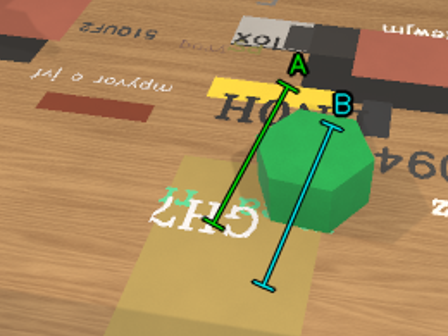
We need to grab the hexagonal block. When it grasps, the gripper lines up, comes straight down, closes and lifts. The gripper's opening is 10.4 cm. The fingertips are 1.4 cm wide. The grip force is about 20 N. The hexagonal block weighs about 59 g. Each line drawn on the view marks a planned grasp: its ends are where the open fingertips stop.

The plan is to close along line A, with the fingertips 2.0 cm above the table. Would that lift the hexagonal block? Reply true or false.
false
